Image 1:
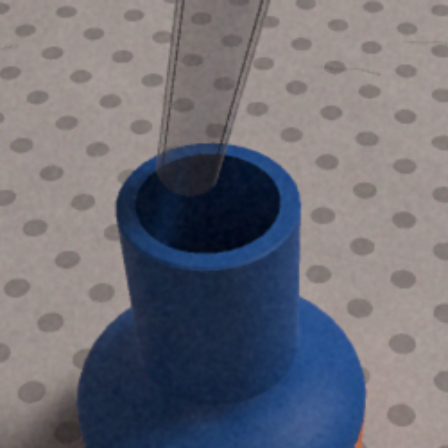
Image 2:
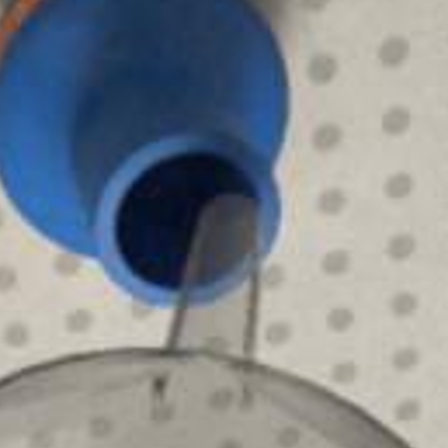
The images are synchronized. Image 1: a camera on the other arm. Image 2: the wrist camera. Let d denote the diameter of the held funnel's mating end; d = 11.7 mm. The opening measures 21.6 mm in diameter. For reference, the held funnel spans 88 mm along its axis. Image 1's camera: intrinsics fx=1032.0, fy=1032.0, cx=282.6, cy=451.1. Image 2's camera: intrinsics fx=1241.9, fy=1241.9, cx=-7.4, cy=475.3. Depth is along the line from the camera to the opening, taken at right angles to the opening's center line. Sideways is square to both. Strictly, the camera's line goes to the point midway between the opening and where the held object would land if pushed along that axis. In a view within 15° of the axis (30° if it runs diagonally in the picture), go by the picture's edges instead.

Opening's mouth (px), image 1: [208, 201]
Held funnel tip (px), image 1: [187, 169]
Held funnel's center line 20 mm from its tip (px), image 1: [206, 77]
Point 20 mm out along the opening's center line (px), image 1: [199, 86]
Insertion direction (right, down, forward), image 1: [0.00, 0.57, 0.82]
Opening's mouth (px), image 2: [187, 223]
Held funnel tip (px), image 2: [232, 224]
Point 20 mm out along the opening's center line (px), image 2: [216, 283]
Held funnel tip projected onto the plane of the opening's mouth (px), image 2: [229, 219]
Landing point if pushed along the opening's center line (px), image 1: [188, 177]
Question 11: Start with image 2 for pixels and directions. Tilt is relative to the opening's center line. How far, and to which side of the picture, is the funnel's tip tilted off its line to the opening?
17° to the right
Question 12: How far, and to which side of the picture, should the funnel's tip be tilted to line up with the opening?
17° to the left
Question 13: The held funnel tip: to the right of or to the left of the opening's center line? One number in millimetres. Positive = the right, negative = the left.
5.6
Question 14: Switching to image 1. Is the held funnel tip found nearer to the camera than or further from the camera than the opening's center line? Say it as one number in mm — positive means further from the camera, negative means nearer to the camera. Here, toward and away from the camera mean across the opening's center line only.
5.6
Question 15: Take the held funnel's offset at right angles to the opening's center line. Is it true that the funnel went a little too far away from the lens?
Yes
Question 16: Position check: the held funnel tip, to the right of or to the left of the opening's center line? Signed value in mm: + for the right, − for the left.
-2.7
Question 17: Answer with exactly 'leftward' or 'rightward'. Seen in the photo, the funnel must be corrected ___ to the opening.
rightward
